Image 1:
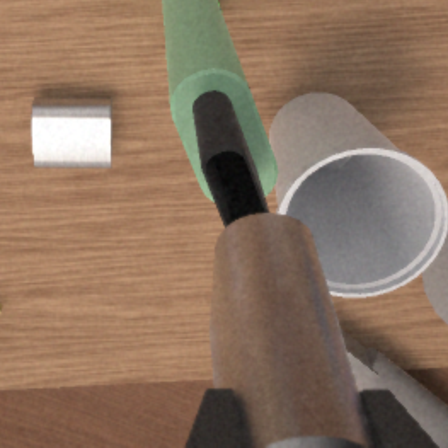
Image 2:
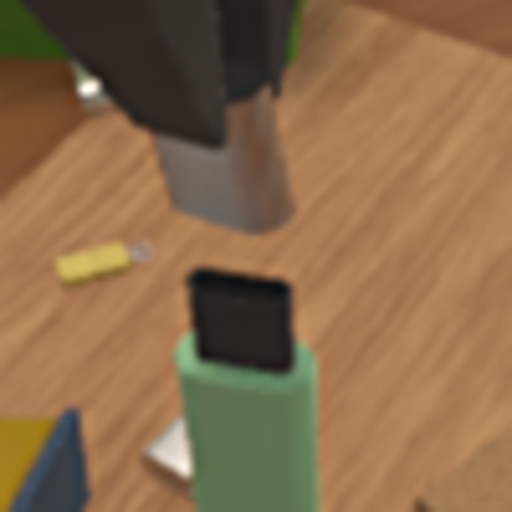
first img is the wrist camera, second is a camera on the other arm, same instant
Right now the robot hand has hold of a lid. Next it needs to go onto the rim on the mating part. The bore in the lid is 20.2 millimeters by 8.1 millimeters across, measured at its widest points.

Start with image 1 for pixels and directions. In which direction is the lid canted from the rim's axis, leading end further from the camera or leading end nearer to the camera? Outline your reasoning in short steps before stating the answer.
If it were straight, the lid would be seen about 39° from end-on
It's seen about 49° from end-on
Its rear end leans 49 - 39 = 10° further from the camera, so its leading end points nearer to the camera
Final answer: Nearer
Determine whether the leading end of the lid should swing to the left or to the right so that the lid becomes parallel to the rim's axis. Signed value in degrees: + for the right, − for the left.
-2
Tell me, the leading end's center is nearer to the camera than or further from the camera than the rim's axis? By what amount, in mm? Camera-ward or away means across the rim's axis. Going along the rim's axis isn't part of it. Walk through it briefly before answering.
Image 1: leading end at [259, 289], rim at [239, 203]
Image 2: leading end at [232, 206], rim at [239, 284]
Let g be the gap along the axis, d the offset away from image 1's camera, and s the offset to the right in image 1
s ≈ -0.1 mm
In image 1 it looks 9.3 mm out along the axis: 0.53 g + 0.85 d = 9.3
In image 2 it looks -0.1 mm across the axis (right is positive): -0.9 d - 0.43 s = -0.1
Solving: g = 17.3 mm, d = 0.2 mm
Final answer: Further, 0.2 mm
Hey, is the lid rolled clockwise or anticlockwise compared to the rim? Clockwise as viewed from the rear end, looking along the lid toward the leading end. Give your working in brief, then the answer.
Across its leading end, its midline runs from [211, 288] to [306, 289]
Matched to the rim, that would run from [214, 301] to [305, 276]
So it's rolled about 21° clockwise
Final answer: Clockwise
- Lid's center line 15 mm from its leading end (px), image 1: [283, 421]
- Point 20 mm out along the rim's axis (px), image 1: [263, 305]
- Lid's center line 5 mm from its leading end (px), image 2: [225, 179]
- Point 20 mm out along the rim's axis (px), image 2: [232, 193]
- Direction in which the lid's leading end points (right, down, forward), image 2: [0.12, 0.68, 0.72]
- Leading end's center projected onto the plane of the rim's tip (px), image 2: [238, 284]
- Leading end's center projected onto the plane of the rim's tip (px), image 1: [239, 204]
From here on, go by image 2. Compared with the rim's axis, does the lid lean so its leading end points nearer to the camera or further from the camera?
Nearer
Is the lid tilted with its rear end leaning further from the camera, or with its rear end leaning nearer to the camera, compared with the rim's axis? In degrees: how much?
Further, 7 deg
